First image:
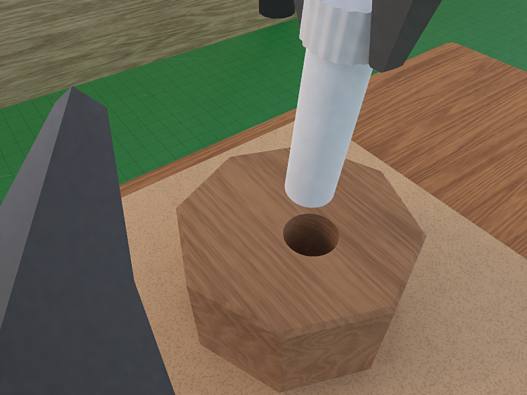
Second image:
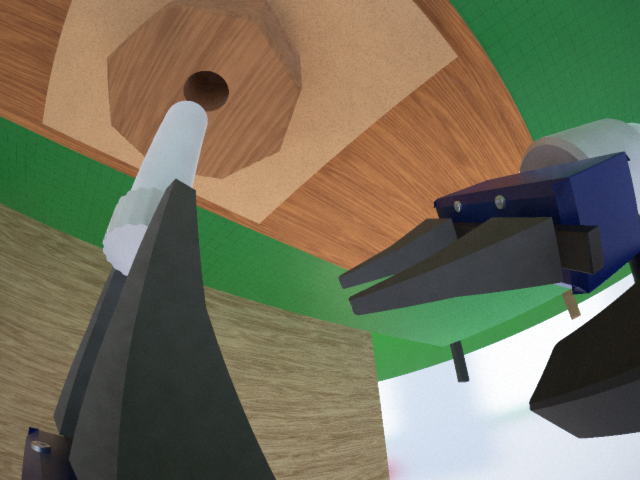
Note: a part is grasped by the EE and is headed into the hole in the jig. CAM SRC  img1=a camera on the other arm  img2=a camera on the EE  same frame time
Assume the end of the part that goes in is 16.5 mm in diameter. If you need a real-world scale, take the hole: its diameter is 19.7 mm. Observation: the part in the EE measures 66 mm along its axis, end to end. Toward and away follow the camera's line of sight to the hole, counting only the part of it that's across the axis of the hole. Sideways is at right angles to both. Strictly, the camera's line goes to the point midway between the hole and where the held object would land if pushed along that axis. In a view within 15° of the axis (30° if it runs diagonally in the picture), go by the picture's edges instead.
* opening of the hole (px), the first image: (310, 234)
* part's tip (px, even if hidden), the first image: (309, 189)
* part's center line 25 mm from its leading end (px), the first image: (322, 134)
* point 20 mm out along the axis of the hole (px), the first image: (316, 193)
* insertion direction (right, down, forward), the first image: [0.00, 0.71, 0.71]
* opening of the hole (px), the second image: (205, 91)
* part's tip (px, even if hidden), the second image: (187, 119)
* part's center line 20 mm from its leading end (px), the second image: (176, 146)
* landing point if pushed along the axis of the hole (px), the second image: (197, 98)
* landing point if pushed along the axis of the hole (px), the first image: (305, 223)
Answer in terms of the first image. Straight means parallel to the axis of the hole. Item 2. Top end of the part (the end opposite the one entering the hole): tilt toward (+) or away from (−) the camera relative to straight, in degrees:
6°
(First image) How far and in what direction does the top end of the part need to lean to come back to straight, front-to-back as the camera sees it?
6° away from the camera
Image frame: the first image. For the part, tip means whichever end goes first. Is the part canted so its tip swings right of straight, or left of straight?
Left
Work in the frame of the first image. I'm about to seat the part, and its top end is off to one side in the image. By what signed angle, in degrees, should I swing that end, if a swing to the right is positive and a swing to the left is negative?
-5°
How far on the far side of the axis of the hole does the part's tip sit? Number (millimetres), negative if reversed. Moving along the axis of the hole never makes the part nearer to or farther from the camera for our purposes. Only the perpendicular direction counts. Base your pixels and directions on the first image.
+4.5
